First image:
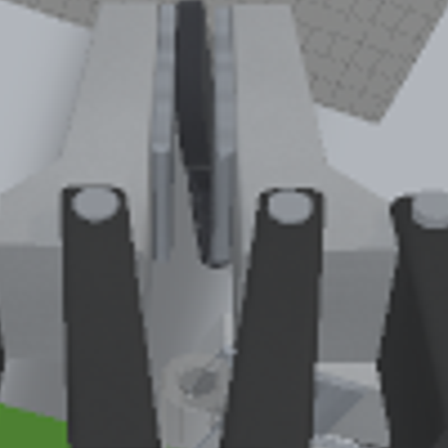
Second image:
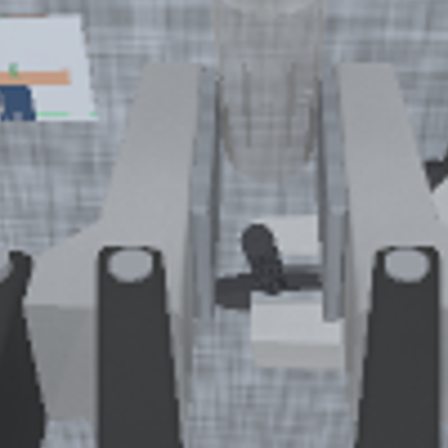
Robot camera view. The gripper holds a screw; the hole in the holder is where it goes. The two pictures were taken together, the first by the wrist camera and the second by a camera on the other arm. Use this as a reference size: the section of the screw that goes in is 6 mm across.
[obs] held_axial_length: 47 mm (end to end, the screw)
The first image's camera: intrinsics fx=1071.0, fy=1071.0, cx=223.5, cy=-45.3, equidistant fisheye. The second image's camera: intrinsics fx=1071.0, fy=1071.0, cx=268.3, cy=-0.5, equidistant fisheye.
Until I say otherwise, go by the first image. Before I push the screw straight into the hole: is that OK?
No. Swing the screw's tail end 6° to the right and 6° away from the viewer, pivoting on its tip. Move the screw 2.7 mm to the left and 2.1 mm toward the viewer. Then push it straight in.
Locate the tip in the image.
x=217, y=255
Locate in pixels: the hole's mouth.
x=198, y=379
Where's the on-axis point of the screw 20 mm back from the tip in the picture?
x=206, y=170
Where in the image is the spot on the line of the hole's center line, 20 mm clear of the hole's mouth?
x=199, y=306
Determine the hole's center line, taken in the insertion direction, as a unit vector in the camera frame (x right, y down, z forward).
[-0.03, 0.87, 0.49]
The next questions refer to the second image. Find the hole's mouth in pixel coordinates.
x=268, y=141
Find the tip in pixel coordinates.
x=257, y=239
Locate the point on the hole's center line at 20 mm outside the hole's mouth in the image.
x=268, y=199
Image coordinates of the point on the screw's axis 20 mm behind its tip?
x=268, y=269
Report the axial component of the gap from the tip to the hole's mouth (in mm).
30.3
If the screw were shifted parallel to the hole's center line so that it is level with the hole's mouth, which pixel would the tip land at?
x=255, y=158
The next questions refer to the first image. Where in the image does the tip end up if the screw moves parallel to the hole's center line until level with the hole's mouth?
x=213, y=371
